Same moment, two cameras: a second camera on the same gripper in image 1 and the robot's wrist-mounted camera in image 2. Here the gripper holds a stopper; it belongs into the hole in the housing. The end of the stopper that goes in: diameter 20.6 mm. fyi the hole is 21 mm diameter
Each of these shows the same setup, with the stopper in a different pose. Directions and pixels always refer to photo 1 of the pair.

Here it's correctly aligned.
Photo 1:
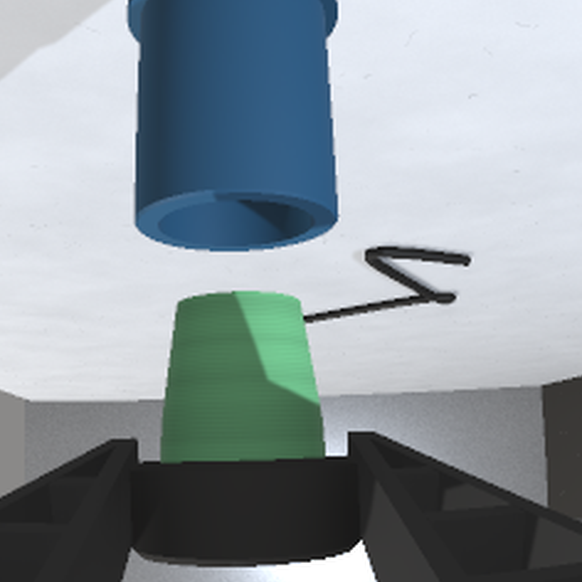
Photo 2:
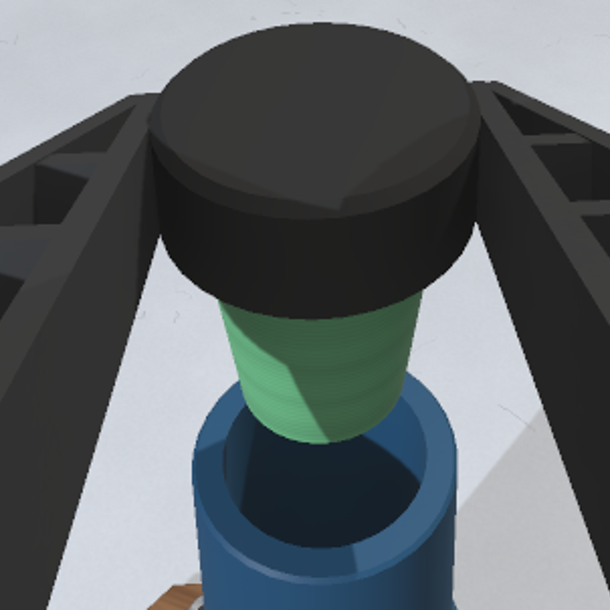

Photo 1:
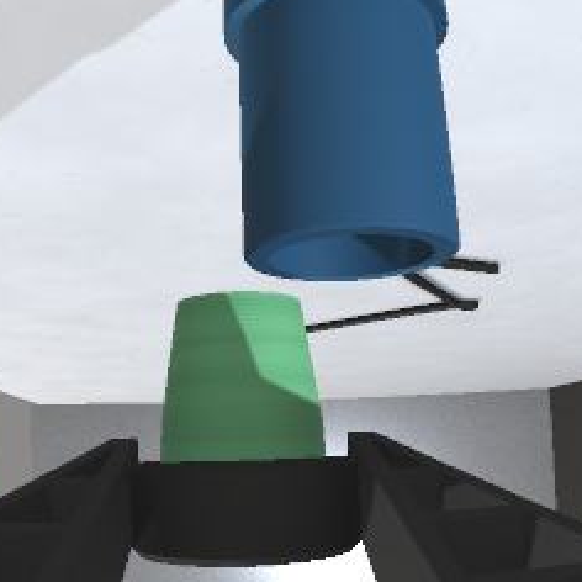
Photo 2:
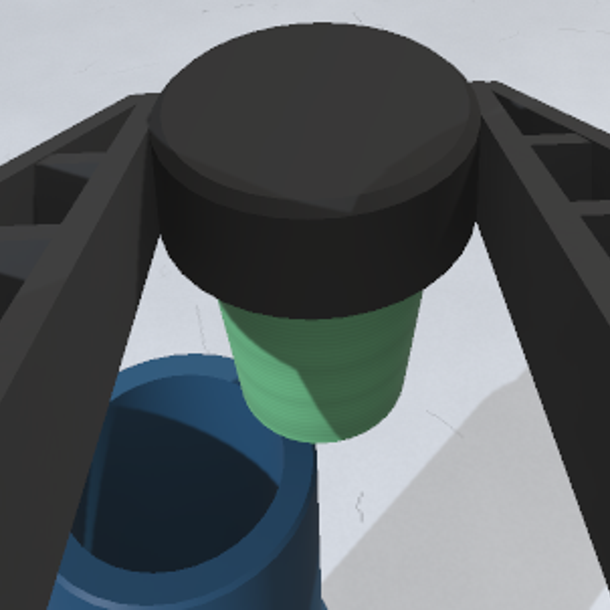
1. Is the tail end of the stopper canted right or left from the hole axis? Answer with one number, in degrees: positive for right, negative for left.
0

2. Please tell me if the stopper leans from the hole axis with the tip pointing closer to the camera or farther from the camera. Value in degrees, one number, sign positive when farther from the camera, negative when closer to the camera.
0

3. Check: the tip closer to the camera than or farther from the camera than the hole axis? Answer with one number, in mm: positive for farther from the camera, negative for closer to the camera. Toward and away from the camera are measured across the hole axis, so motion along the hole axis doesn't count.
4.7
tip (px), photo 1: (238,304)
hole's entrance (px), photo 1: (352,257)
